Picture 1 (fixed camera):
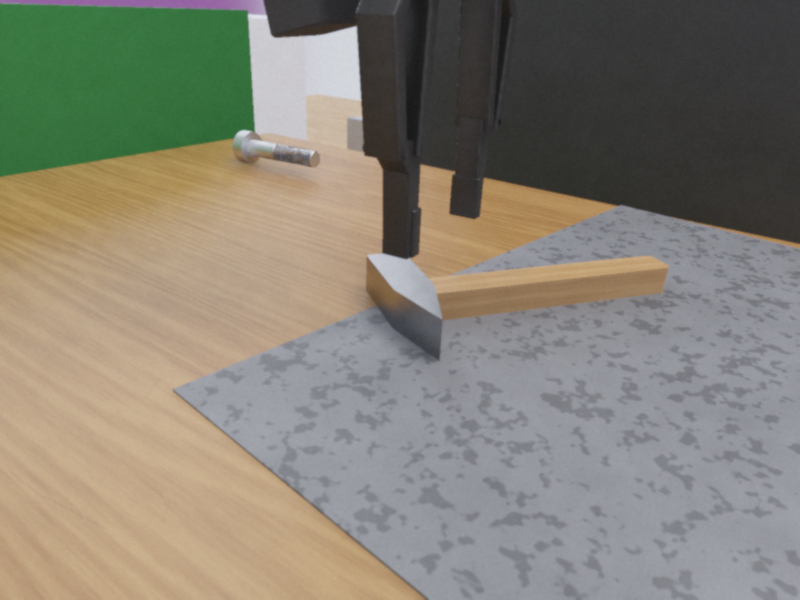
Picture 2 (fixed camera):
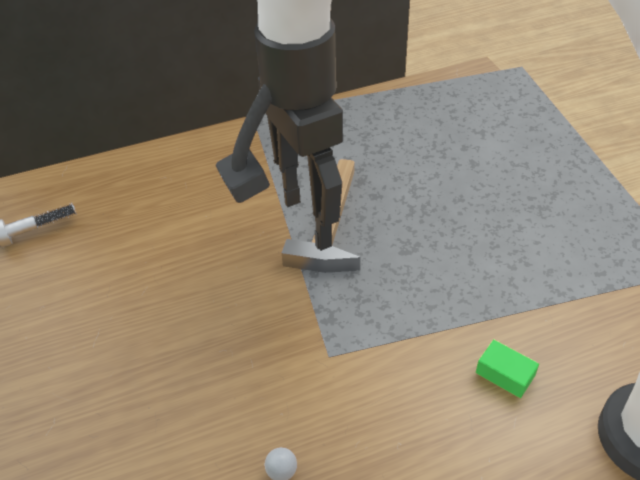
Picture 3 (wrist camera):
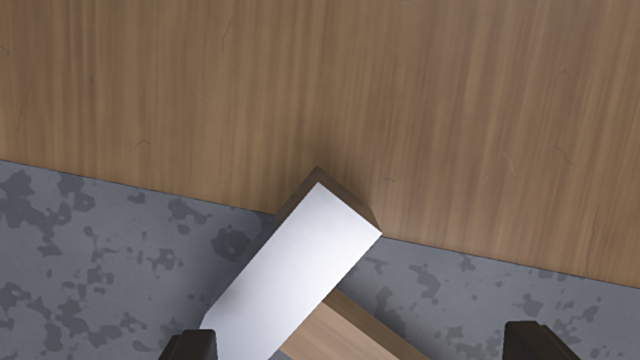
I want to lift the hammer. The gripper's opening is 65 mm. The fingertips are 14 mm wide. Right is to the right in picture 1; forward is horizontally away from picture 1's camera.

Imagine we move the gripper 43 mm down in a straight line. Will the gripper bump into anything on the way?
Yes.
